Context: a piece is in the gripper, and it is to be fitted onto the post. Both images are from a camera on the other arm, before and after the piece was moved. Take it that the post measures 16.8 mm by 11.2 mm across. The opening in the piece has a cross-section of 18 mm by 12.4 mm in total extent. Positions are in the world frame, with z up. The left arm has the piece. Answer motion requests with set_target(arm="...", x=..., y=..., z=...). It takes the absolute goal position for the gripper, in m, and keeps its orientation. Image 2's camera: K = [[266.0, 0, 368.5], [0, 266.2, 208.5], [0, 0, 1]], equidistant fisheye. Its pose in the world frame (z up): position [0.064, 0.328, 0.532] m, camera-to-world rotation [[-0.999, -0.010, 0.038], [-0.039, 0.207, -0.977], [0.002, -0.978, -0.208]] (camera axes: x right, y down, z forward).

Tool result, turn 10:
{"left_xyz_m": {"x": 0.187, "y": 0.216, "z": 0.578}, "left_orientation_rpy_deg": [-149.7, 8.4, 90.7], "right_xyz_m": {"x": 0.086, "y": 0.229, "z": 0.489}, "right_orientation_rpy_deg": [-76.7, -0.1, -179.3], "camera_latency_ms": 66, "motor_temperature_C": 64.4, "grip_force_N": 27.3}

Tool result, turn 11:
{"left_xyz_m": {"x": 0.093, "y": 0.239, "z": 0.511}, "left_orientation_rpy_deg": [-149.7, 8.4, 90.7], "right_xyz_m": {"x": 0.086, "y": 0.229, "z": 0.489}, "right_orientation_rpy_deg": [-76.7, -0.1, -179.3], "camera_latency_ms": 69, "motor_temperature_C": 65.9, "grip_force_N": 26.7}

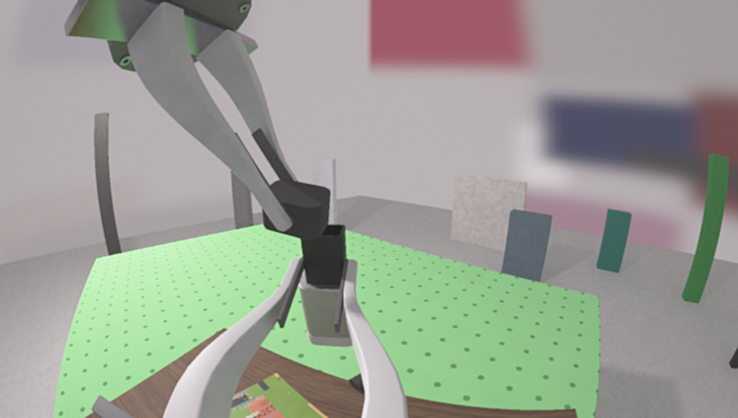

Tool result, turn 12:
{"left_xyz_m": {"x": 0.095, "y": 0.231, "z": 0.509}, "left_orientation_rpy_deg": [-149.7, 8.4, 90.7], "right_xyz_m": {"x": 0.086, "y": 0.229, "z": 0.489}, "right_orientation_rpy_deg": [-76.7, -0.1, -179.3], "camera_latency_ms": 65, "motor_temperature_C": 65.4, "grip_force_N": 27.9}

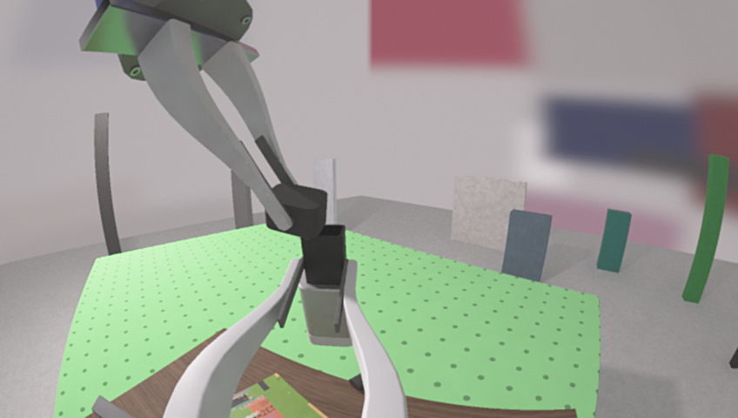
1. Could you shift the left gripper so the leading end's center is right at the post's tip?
set_target(arm="left", x=0.084, y=0.231, z=0.506)
